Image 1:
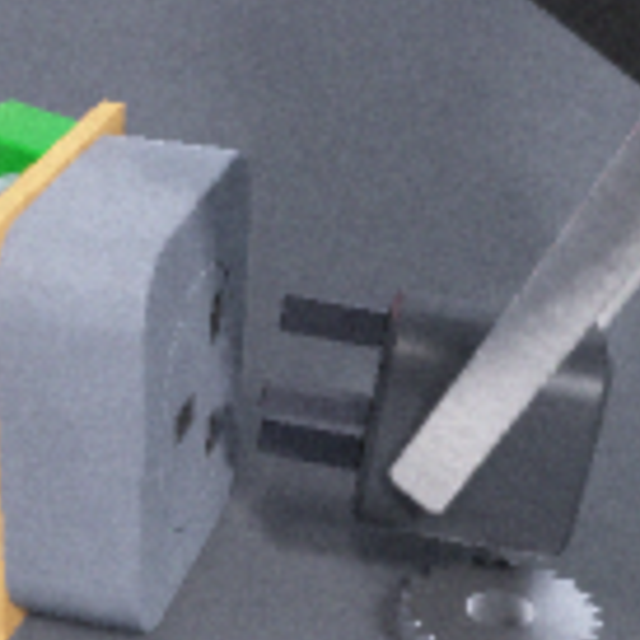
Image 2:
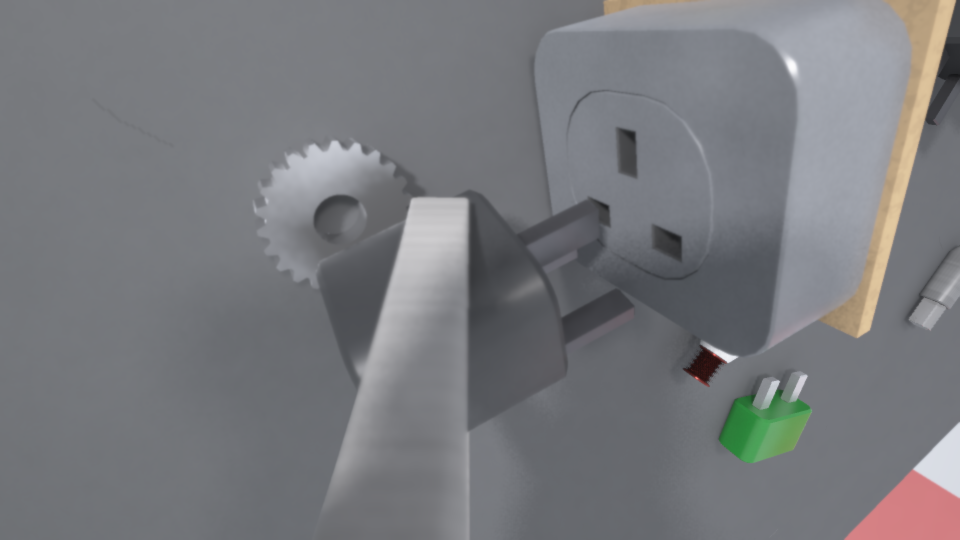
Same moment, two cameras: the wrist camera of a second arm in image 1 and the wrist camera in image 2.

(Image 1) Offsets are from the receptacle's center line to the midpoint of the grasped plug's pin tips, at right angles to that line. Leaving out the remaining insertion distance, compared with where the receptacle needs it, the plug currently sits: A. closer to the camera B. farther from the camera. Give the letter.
B

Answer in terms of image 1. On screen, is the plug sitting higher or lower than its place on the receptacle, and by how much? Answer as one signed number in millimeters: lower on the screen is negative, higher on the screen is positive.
+5 mm

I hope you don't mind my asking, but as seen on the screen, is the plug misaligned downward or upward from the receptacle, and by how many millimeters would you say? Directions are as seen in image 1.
Upward, 5 mm

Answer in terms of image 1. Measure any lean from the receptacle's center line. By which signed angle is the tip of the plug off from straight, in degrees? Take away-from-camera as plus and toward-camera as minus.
-9.4°

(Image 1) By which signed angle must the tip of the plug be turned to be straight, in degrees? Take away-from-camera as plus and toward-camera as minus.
+9.4°

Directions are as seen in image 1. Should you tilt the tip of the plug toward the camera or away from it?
away
